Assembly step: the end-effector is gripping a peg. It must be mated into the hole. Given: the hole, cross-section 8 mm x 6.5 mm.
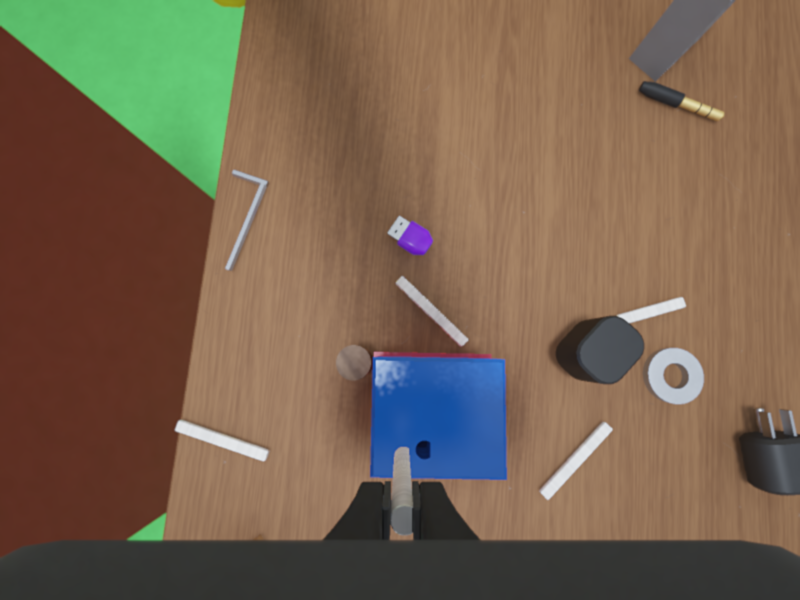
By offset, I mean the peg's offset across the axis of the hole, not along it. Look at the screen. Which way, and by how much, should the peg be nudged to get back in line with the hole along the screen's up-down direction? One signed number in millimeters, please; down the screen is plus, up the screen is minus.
+2.7 mm

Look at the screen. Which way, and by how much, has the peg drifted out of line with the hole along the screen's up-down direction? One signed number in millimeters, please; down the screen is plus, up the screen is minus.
-2.7 mm

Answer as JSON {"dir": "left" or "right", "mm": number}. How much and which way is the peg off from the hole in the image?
{"dir": "left", "mm": 9.3}
